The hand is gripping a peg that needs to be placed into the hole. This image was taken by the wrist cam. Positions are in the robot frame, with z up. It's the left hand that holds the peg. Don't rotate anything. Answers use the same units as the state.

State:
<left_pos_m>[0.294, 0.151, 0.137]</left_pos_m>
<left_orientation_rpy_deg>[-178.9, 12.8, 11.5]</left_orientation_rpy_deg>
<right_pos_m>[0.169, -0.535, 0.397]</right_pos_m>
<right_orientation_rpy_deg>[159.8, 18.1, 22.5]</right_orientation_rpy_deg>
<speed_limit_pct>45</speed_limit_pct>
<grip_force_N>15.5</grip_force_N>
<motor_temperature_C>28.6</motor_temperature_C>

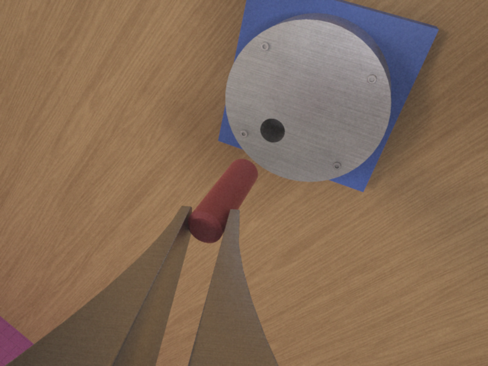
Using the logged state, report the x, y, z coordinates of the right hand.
[0.169, -0.535, 0.397]
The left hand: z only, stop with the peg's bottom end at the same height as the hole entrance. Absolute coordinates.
[0.294, 0.151, 0.077]
